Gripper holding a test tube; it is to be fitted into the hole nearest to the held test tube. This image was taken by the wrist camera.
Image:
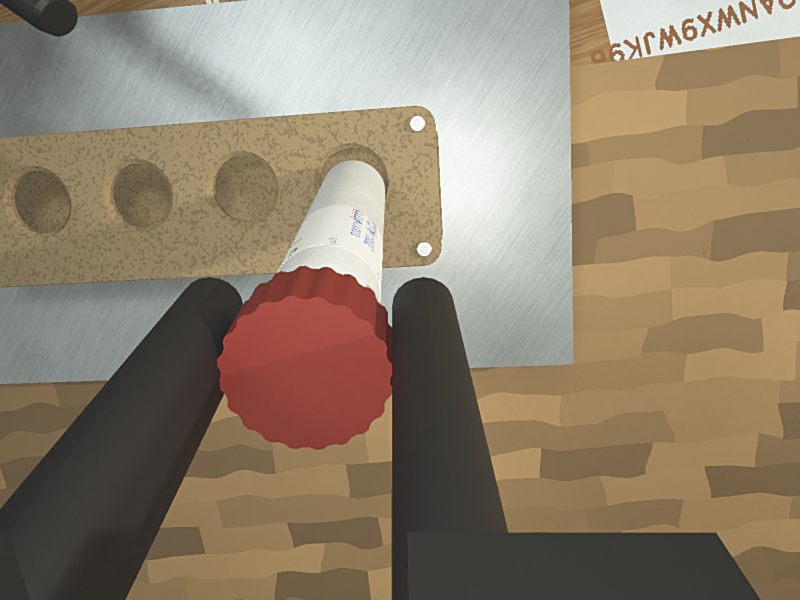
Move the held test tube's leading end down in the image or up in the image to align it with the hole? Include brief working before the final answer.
Tip at [353, 191], hole at [350, 182]
Gap along the axis ≈ 4.4 mm
Pushed straight in, it lands at [356, 191]
Its miss has a component of 9.2 px down in the image
Scale that way ≈ 3.25 px/mm
Offset = 9.2 / 3.25 = 2.8 mm
So: Up
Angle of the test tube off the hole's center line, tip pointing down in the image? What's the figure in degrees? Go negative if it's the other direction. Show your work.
Tip at [353, 191]
50 mm back along its center line: [341, 240]
If it were straight, that would be at [320, 193]
The difference has a component of 46.9 px down in the image
At about 4.43 px/mm, that's 46.9 / 4.43 = 10.6 mm
Its tail end leans asin(10.6 / 50) = 12° that way, so its tip points up in the image
So: -12
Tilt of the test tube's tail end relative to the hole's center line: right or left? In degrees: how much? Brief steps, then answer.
Tip at [353, 191]
50 mm back along its center line: [341, 240]
If it were straight, that would be at [320, 193]
The difference has a component of 18.8 px right
At about 4.35 px/mm, that's 18.8 / 4.35 = 4.3 mm
Its tail end leans asin(4.3 / 50) = 5° that way, so its tip points left
So: Right, 5 degrees
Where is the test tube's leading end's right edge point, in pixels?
[382, 190]
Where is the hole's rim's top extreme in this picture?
[350, 148]
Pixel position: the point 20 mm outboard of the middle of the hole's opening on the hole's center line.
[339, 181]
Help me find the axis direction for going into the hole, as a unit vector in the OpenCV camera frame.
[0.09, -0.18, 0.98]
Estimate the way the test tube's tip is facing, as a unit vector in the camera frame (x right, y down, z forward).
[0.00, -0.38, 0.92]
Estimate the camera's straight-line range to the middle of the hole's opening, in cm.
19.3 cm
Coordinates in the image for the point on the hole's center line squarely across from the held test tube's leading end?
[348, 182]
